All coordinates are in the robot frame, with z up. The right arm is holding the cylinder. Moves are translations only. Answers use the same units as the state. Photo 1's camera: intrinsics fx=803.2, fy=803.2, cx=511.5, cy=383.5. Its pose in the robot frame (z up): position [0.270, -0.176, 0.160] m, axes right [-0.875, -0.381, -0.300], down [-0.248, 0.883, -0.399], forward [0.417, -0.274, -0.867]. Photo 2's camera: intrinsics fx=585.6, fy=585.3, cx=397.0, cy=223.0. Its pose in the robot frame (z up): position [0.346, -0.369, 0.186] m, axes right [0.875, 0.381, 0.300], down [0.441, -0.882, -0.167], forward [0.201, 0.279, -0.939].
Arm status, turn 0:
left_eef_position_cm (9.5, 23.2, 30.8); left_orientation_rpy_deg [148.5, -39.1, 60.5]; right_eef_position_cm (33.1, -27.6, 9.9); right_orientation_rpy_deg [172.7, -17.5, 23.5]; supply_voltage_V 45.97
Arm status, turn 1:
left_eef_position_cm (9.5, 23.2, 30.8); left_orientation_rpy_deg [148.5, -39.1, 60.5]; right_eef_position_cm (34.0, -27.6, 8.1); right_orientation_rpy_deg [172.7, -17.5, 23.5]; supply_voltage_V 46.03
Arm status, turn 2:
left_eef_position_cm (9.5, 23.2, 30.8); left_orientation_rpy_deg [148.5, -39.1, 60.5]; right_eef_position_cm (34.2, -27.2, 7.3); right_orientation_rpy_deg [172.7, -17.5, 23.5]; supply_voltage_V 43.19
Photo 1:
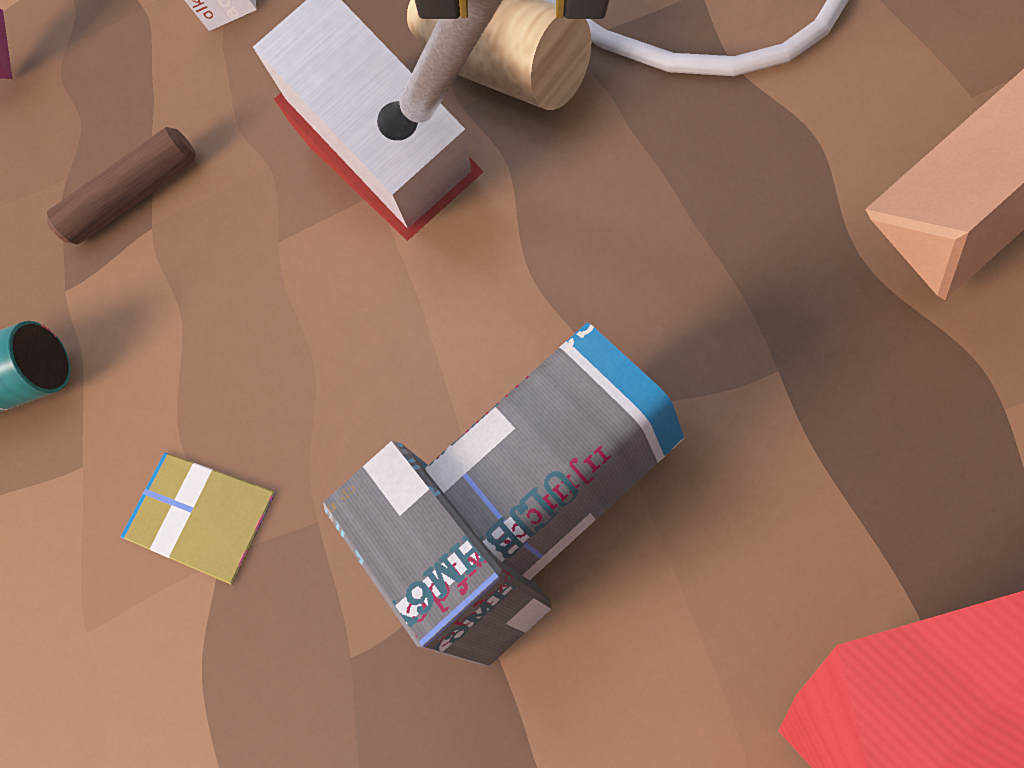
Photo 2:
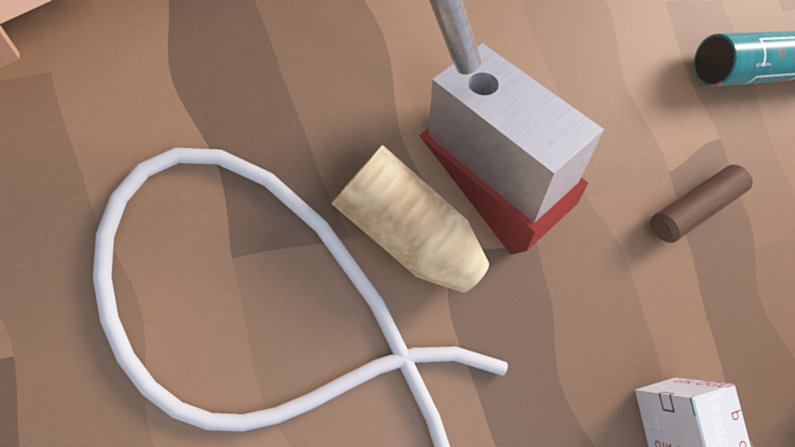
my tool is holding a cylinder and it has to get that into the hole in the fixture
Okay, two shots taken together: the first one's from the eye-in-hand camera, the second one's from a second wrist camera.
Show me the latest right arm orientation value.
[172.7, -17.5, 23.5]

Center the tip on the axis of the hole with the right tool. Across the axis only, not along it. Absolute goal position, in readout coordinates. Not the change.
(34.7, -27.0, 7.5)
